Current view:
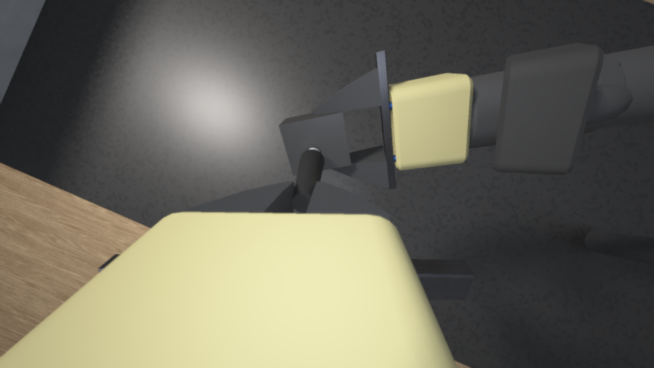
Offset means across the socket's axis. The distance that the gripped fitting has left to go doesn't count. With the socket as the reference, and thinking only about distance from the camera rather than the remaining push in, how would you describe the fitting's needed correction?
Further from the camera

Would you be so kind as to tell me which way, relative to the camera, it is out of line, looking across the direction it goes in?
Toward the camera

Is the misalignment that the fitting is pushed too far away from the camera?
No
